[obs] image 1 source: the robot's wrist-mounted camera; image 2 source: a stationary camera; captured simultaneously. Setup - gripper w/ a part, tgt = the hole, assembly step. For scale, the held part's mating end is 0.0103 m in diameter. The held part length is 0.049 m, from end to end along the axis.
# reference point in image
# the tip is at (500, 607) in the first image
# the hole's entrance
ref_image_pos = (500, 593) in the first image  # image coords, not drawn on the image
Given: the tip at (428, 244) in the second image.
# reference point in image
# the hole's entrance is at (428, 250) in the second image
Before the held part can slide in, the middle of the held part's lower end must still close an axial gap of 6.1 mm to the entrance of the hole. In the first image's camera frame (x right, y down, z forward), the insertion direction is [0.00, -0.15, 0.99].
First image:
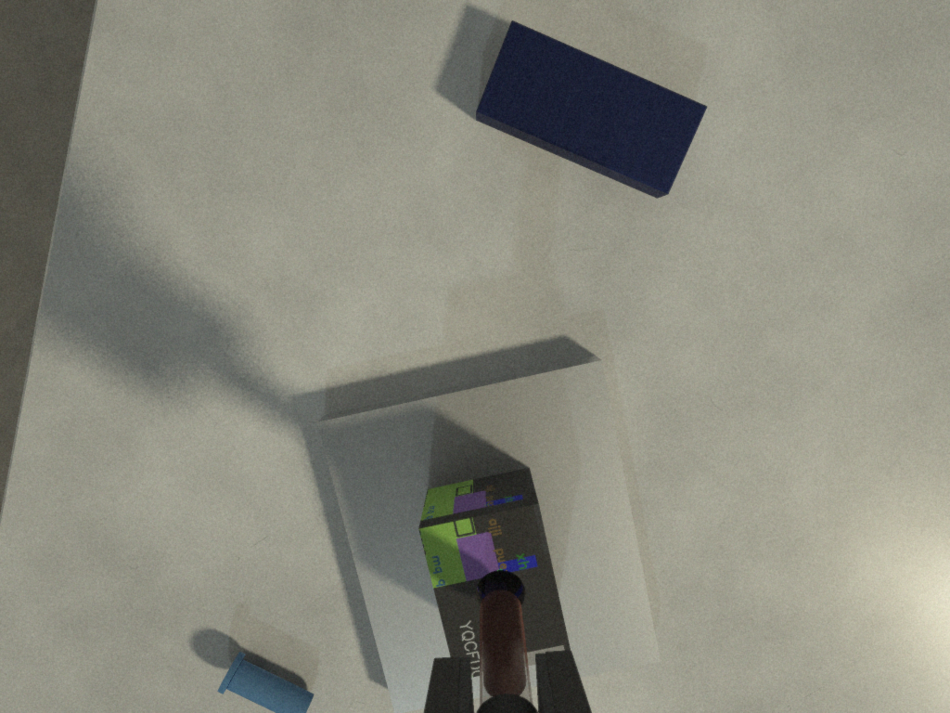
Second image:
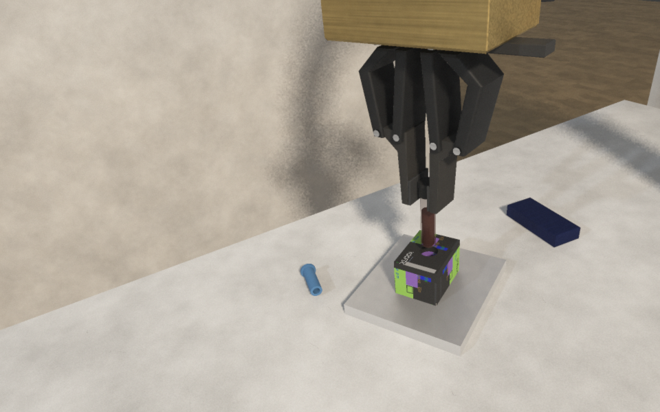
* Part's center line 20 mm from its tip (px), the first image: (503, 658)
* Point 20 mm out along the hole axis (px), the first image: (504, 640)
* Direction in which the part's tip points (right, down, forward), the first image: [0.01, -0.14, 0.99]
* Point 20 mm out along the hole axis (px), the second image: (428, 227)
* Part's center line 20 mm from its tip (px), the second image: (428, 219)
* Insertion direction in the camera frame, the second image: [0.11, 0.86, 0.51]
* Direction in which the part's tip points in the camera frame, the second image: [0.11, 0.86, 0.50]
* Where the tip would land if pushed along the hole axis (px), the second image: (428, 251)
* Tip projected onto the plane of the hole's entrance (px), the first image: (499, 594)

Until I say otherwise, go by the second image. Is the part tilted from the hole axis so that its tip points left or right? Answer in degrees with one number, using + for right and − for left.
0
